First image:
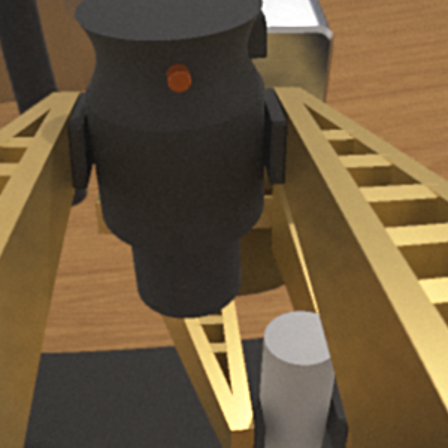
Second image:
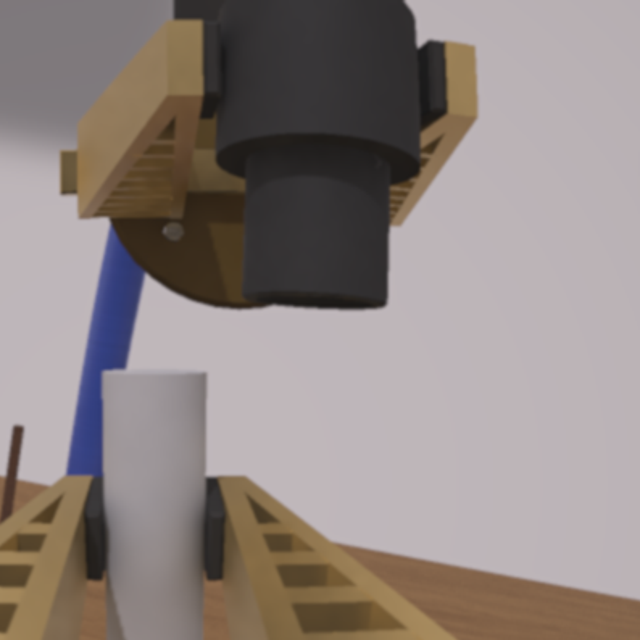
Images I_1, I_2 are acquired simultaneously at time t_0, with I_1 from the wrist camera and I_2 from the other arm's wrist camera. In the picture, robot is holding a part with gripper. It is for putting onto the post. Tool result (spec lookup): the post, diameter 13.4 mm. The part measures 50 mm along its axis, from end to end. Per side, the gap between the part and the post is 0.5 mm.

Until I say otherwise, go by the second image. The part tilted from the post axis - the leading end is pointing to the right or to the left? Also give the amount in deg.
2 degrees left
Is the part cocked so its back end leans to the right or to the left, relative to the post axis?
right
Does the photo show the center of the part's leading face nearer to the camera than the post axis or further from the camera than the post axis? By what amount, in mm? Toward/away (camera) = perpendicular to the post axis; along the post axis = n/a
4.0 mm nearer
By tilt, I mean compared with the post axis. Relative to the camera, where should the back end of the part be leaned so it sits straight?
Toward the camera
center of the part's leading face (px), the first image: (188, 283)
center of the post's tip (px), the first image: (302, 337)
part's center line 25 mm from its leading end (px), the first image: (179, 161)
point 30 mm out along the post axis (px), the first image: (317, 195)
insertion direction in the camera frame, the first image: [0.00, 0.91, 0.41]
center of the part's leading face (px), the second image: (314, 302)
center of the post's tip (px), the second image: (154, 371)
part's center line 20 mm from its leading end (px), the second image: (318, 146)
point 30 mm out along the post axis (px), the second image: (154, 143)
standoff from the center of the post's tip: 8.9 mm
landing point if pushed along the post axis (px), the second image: (313, 375)
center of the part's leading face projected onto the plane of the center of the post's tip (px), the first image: (189, 320)
